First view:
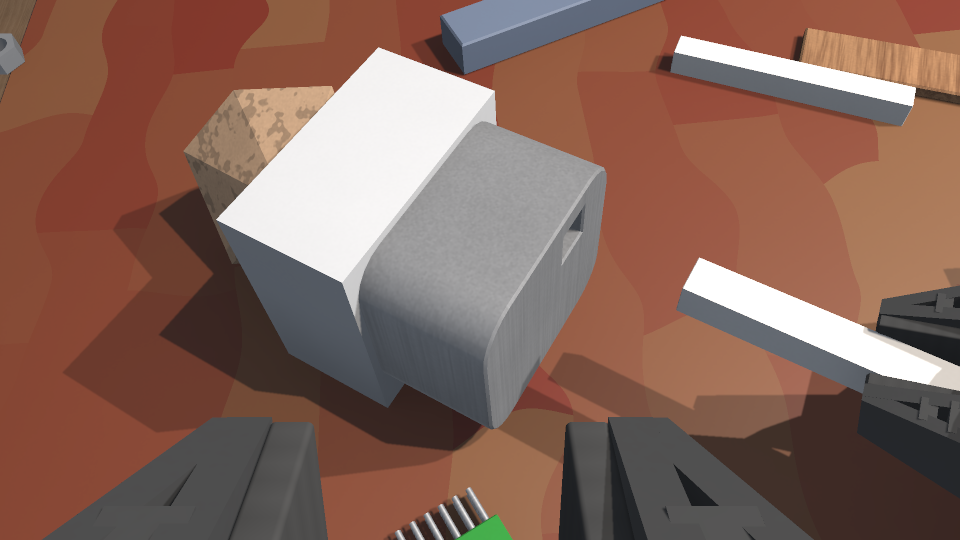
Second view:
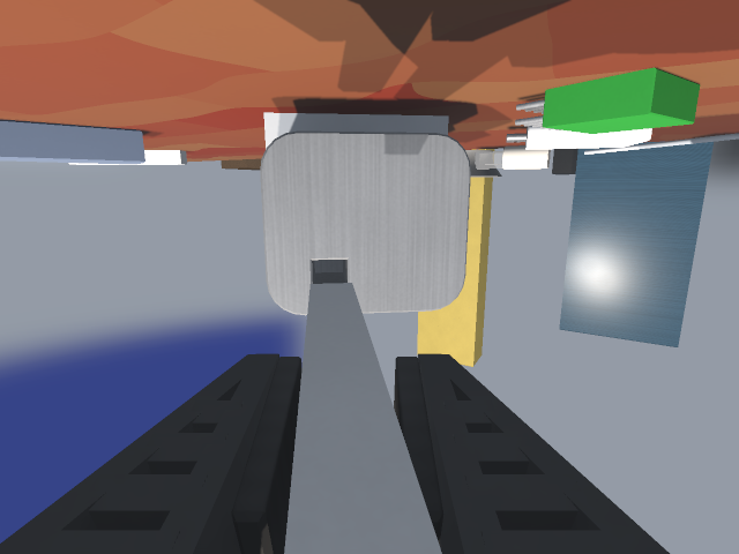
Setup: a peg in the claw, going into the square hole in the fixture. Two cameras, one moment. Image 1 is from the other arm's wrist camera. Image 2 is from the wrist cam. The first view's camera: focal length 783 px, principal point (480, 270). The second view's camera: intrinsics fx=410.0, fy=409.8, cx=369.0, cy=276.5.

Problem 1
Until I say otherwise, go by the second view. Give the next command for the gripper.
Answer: It's lined up and straight, so push it straight in.
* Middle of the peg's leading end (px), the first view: (687, 283)
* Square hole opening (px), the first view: (573, 234)
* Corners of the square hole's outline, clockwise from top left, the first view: (584, 206), (582, 232), (562, 262), (564, 237)
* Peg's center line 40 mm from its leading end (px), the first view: (897, 374)
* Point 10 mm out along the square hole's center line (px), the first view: (618, 253)
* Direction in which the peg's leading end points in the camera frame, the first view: [-0.86, -0.40, 0.32]
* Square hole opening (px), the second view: (330, 277)
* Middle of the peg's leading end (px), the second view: (331, 303)
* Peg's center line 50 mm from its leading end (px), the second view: (350, 482)
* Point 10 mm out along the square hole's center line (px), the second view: (330, 286)
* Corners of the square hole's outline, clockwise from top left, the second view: (311, 260), (347, 259), (348, 293), (312, 294)
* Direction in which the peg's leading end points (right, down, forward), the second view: [-0.12, -0.22, 0.97]
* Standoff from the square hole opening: 25 mm
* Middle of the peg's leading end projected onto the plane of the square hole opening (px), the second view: (329, 276)
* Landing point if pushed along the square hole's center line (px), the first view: (573, 235)
